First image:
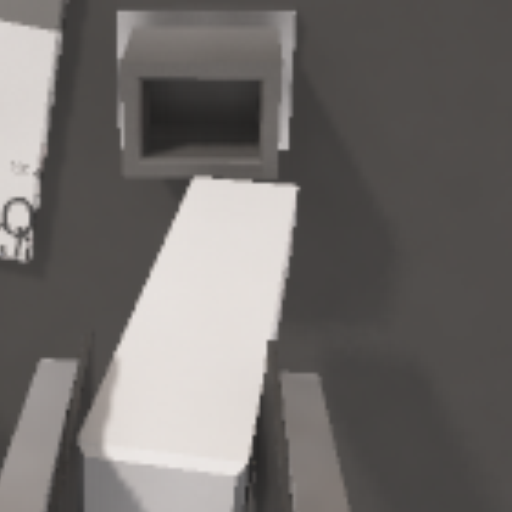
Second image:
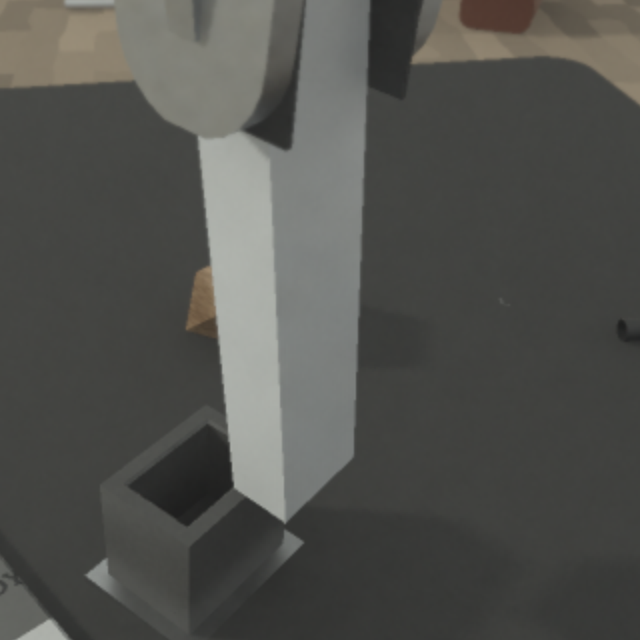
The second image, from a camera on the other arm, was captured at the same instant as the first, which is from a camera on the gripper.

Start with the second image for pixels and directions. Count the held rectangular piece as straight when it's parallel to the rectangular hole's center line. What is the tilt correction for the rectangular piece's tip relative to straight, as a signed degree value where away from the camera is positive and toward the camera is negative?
-3°
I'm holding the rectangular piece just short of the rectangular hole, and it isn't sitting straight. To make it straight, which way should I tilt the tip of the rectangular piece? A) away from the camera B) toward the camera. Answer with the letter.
B
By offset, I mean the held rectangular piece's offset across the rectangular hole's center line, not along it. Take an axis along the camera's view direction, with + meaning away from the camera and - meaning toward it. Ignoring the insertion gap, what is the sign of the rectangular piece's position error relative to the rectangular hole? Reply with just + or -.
-
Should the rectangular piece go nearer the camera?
No
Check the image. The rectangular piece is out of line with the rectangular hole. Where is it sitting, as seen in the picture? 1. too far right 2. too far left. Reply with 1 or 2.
1
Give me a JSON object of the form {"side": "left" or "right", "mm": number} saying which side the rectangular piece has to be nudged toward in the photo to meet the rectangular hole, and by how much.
{"side": "left", "mm": 13}
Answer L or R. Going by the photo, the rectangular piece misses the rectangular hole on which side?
R
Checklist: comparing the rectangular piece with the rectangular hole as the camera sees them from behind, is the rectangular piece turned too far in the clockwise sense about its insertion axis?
Yes
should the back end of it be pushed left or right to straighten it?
right
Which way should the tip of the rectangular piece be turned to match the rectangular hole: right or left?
Left
